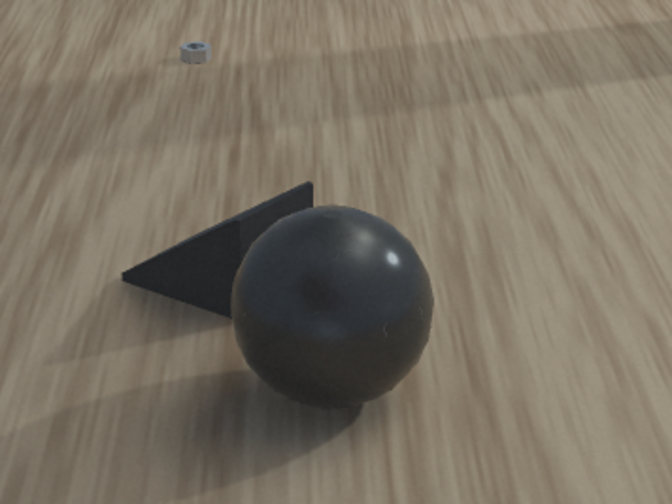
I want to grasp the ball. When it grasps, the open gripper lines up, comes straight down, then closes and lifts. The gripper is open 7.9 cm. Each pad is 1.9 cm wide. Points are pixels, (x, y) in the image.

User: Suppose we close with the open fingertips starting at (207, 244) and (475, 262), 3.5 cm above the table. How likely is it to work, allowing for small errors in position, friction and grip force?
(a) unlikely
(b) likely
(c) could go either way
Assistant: c
